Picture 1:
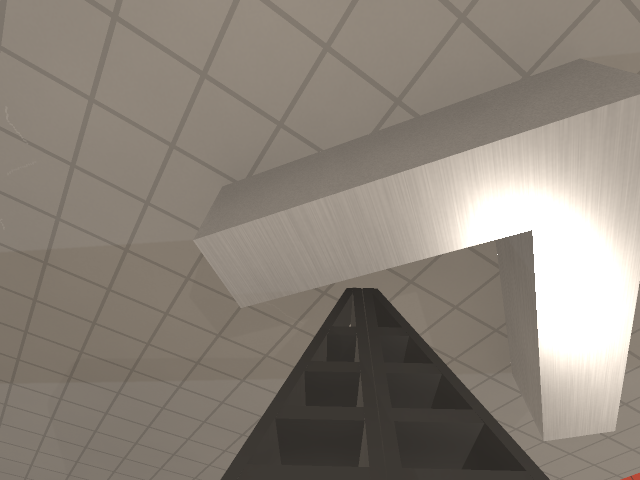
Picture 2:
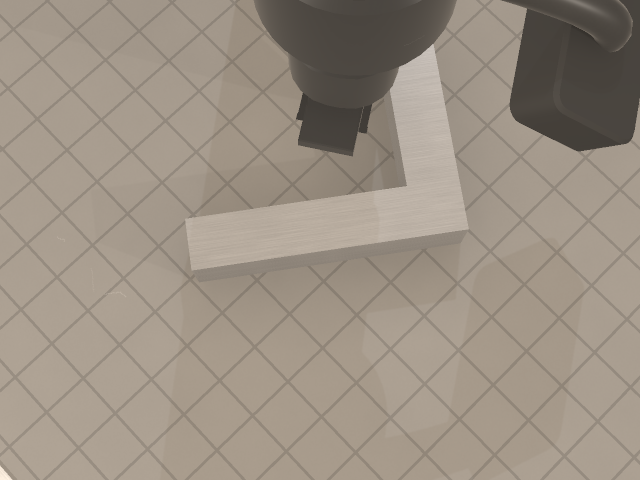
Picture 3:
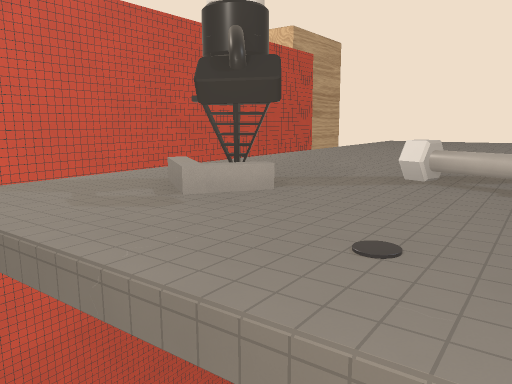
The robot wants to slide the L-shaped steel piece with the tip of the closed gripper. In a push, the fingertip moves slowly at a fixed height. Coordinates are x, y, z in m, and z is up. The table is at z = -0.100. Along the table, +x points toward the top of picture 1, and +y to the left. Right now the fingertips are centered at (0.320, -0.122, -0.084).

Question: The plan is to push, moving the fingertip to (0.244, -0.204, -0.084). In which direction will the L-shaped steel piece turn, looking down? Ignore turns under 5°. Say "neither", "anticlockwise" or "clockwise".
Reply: neither

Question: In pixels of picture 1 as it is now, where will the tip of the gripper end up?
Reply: (552, 442)

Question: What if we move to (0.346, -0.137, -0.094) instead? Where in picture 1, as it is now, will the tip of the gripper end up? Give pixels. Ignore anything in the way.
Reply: (420, 208)

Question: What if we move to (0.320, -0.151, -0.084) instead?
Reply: (464, 307)
